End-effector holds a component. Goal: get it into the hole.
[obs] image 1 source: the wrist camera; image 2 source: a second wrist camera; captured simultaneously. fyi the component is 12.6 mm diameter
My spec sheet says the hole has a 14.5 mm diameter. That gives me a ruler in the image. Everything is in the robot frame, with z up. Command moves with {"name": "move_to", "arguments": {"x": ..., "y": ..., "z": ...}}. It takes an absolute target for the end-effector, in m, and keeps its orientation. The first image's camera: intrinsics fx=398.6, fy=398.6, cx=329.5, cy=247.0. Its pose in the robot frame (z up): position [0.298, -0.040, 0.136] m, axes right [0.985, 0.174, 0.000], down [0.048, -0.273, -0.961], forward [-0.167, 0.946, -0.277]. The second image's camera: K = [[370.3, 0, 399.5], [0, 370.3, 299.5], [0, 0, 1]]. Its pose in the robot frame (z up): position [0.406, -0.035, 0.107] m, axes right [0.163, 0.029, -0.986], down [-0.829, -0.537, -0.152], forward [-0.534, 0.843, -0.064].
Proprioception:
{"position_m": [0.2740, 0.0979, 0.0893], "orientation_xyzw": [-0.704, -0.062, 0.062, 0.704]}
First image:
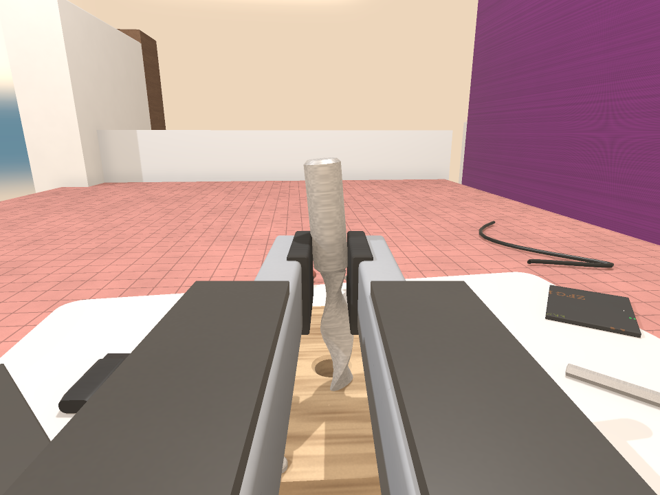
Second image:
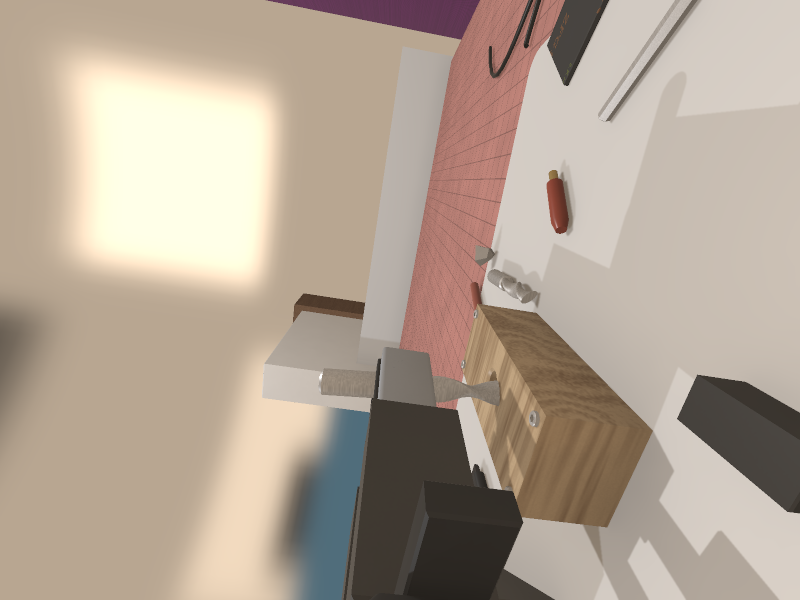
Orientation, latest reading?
[-0.704, -0.062, 0.062, 0.704]
